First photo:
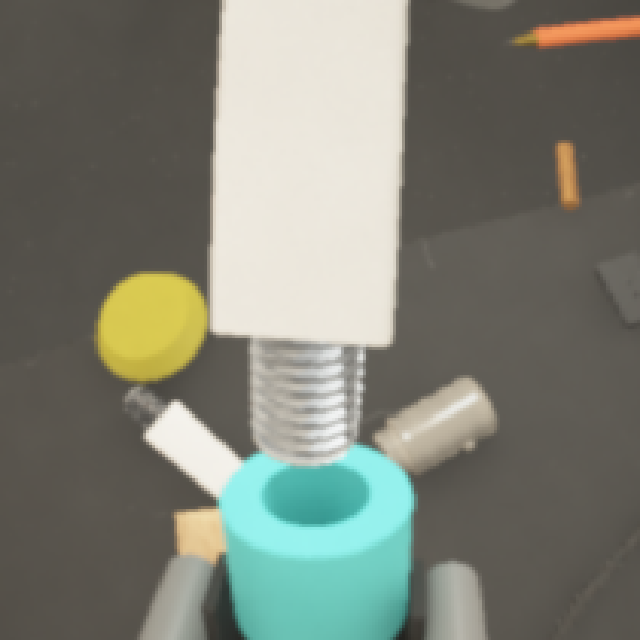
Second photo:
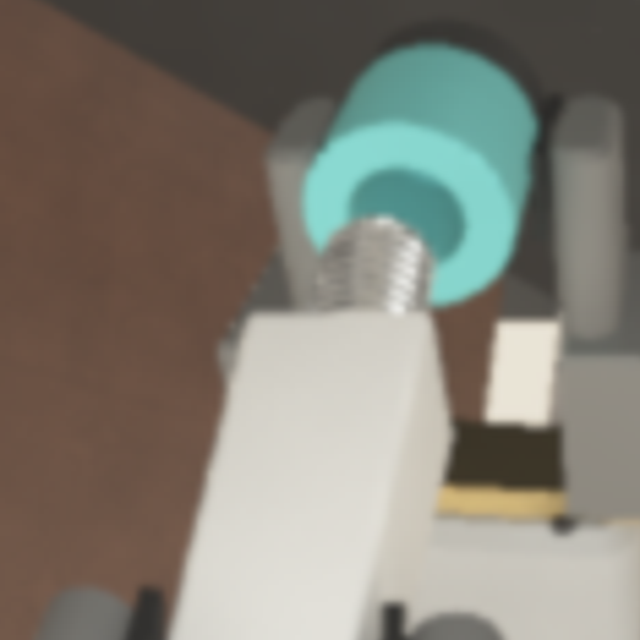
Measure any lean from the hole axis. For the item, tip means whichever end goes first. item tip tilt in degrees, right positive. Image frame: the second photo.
-6
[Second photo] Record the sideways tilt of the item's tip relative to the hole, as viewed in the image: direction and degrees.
Left, 6°
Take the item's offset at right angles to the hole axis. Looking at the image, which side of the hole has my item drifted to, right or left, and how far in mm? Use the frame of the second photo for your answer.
Left, 1.3 mm
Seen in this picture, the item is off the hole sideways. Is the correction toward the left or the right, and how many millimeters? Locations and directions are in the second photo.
Toward the right, 1.3 mm
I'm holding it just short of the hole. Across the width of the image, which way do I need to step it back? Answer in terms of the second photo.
To the right.
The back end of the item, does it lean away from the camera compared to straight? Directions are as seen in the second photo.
Yes
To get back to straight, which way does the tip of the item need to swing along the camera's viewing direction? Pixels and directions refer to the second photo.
Away from the camera
